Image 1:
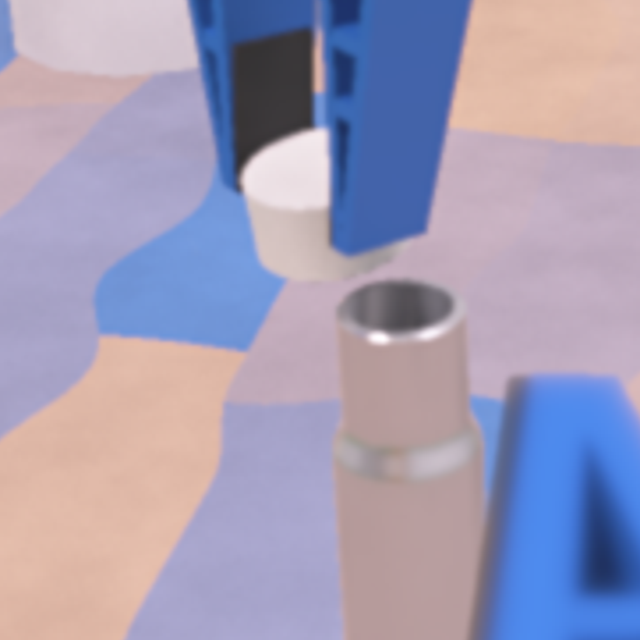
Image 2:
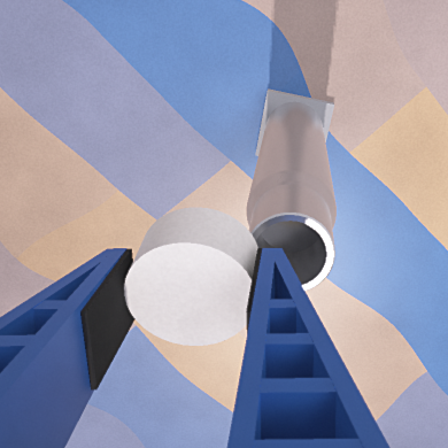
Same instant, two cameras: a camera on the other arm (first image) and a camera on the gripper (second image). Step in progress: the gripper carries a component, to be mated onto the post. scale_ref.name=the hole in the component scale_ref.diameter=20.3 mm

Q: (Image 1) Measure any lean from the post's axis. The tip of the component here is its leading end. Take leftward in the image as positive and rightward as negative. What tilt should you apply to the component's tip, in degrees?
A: 7°
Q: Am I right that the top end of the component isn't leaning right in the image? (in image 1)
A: Yes
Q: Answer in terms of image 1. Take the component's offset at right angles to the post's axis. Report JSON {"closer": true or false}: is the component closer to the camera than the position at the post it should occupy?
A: {"closer": false}
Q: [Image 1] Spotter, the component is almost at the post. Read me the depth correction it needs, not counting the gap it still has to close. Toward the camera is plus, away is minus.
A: +15 mm
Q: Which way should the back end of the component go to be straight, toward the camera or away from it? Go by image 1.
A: Away from the camera, by 4°.
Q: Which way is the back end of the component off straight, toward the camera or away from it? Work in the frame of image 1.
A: Toward the camera, by 4°.
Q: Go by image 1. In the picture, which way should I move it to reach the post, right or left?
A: right
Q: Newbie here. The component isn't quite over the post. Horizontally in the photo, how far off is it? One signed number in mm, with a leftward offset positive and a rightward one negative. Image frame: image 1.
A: +9 mm
